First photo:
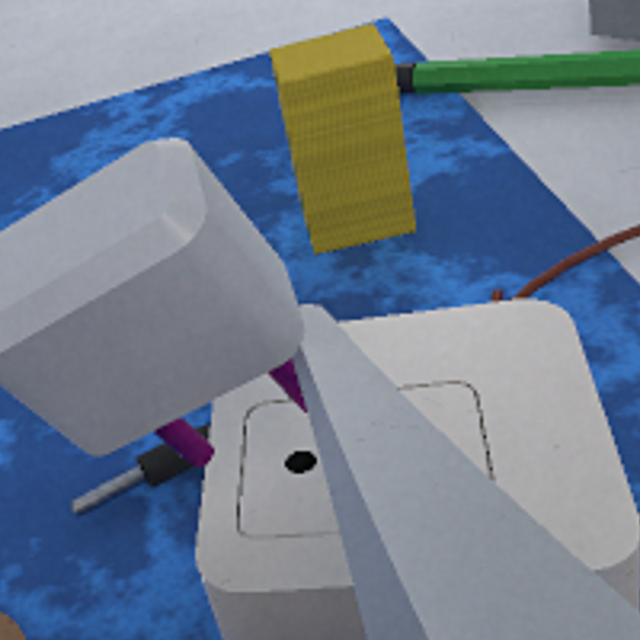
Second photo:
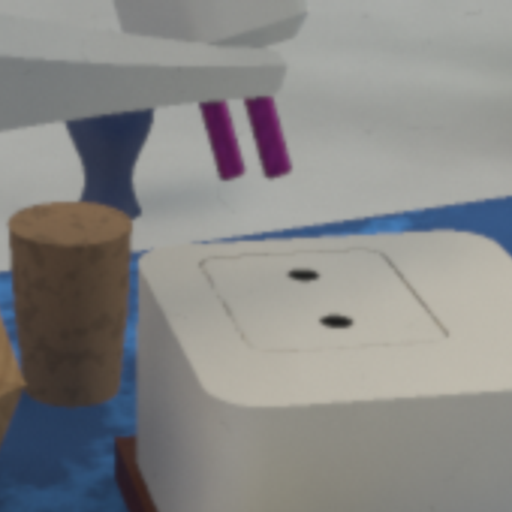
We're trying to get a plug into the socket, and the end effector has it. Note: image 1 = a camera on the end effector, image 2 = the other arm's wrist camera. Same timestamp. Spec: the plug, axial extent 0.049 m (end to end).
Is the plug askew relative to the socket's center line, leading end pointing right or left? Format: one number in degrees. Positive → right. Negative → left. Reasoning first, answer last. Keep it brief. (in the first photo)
Leading end at [257, 429]
30 mm back along its center line: [146, 319]
If it were straight, that would be at [212, 263]
The difference has a component of 74.0 px left
At about 7.66 px/mm, that's 74.0 / 7.66 = 9.7 mm
Its back end leans asin(9.7 / 30) = 19° that way, so its leading end points right
=> 19

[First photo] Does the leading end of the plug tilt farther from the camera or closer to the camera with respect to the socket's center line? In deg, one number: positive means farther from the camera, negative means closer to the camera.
12

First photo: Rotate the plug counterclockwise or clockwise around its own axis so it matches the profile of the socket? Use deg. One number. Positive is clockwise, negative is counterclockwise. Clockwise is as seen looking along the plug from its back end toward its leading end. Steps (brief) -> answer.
Across its leading end, its midline runs from [191, 461] to [326, 394]
Matched to the socket, that would run from [190, 450] to [329, 406]
So it's rolled about 10° counterclockwise
=> 10

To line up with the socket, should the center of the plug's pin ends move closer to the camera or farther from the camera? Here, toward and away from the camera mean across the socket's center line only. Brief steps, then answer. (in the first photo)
The first photo: leading end at [257, 429], socket at [360, 456]
The second photo: leading end at [255, 176], socket at [319, 297]
Let g be the gap along the axis, d the offset away from the first photo's camera, and s the offset to the right in the first photo
s ≈ -14.3 mm
In the first photo it looks 6.4 mm out along the axis: 0.71 g + 0.7 d + 0.04 s = 6.4
In the second photo it looks -11.1 mm across the axis (right is positive): 0.9 d + 0.44 s = -11.1
Solving: g = 15.1 mm, d = -5.3 mm
=> Farther

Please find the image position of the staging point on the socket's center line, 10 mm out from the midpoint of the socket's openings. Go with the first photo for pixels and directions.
[351, 409]

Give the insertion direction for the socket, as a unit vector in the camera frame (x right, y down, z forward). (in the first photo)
[0.25, 0.79, 0.55]

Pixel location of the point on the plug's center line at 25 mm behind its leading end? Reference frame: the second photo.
[210, 13]

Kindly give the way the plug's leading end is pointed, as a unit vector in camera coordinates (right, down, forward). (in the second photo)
[0.28, 0.90, 0.34]

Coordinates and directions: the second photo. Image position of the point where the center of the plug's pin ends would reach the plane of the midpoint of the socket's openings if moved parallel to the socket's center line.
[251, 269]

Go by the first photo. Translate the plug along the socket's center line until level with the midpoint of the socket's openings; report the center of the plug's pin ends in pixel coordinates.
[276, 499]

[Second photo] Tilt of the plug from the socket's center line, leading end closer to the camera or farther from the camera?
Closer

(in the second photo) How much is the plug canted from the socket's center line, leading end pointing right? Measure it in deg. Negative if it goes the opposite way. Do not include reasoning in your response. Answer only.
19
